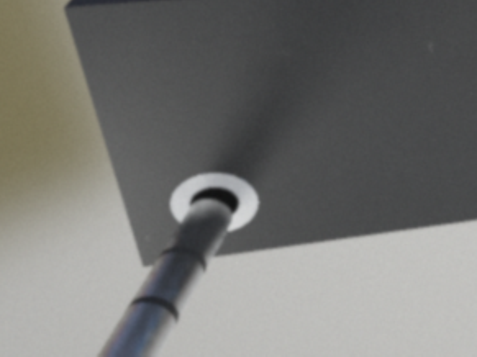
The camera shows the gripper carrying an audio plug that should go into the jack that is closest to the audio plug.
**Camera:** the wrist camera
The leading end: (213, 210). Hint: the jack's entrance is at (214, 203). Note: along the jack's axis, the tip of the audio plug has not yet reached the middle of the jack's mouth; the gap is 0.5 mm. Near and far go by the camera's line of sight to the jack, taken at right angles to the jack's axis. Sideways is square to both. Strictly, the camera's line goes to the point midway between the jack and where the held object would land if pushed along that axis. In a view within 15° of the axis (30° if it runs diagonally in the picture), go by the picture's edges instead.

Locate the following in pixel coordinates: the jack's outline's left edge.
(190, 199)

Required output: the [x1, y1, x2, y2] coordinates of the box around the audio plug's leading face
[198, 199, 229, 221]

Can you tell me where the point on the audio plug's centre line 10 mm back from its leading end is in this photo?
(179, 269)

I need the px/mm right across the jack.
7.2

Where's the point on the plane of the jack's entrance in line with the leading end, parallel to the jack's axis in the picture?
(214, 207)

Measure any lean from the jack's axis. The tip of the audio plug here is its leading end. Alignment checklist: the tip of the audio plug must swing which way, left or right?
left

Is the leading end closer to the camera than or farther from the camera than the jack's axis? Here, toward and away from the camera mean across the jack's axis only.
farther

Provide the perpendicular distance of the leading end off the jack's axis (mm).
0.8
